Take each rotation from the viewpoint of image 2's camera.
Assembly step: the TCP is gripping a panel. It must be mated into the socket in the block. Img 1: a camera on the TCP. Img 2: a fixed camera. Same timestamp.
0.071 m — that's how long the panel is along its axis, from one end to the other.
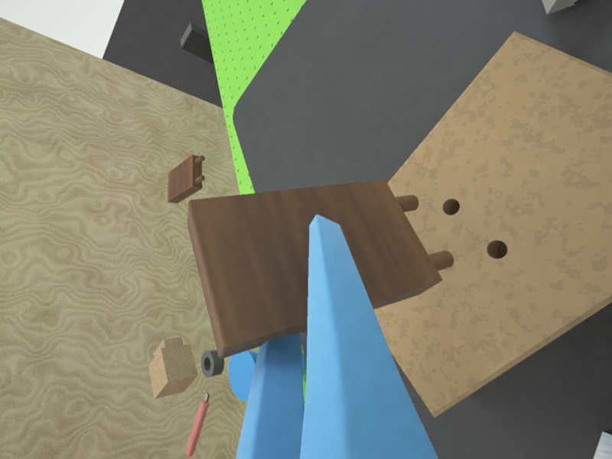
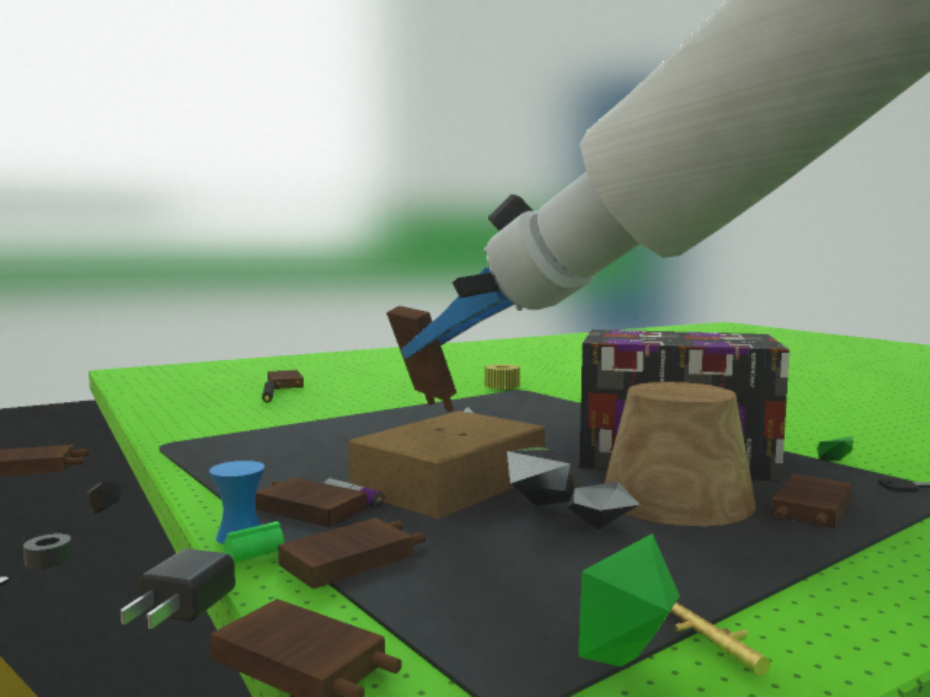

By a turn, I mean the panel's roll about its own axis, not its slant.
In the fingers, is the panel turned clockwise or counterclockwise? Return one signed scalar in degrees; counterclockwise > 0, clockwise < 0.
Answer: -18
